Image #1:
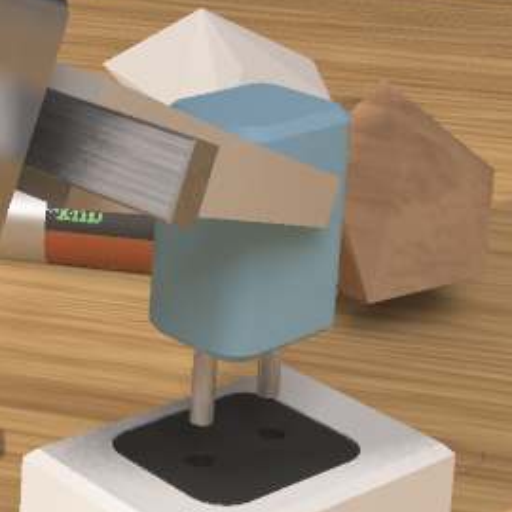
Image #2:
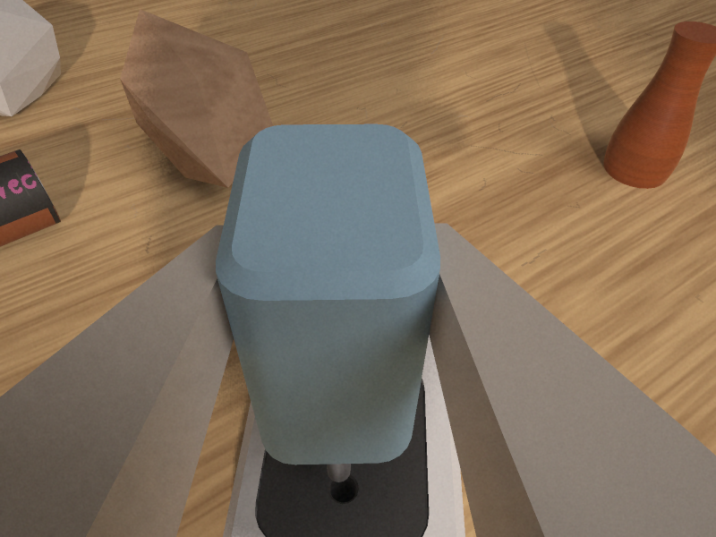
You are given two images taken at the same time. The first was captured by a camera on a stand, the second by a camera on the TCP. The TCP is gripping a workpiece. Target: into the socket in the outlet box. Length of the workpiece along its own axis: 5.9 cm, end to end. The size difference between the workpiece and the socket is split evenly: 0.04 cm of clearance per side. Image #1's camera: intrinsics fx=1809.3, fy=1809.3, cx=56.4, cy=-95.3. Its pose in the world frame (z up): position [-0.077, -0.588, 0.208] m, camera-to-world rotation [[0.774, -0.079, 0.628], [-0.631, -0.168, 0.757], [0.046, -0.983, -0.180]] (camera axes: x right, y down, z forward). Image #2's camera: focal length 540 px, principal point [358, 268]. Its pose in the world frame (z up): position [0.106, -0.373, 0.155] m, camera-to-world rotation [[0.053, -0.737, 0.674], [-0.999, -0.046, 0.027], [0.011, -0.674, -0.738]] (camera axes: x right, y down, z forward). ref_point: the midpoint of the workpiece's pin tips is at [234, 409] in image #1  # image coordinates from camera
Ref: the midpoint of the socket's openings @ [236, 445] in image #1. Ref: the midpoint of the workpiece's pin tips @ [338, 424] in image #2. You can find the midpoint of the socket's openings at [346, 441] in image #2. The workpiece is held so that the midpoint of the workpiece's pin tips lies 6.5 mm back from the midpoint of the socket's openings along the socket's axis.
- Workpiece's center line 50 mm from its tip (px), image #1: [254, 153]
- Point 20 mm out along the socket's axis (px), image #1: [243, 345]
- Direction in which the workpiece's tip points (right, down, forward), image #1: [-0.06, 0.98, 0.16]
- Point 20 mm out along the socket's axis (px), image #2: [346, 393]
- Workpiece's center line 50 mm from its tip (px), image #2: [331, 243]
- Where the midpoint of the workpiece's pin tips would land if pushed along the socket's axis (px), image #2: [339, 439]
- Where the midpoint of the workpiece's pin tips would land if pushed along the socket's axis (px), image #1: [232, 441]

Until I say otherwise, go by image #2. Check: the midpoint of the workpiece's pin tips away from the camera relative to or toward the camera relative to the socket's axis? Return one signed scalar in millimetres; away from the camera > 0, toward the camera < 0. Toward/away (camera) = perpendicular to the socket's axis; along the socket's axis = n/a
+0.7

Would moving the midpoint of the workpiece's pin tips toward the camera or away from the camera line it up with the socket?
Toward

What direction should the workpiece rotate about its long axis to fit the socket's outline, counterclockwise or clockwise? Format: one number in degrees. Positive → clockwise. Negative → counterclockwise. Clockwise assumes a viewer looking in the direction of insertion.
+4

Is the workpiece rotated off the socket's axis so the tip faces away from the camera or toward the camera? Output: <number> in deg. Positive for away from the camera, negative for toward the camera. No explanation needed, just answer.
-1

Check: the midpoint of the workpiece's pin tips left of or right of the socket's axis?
Left

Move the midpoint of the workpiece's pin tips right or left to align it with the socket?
Right
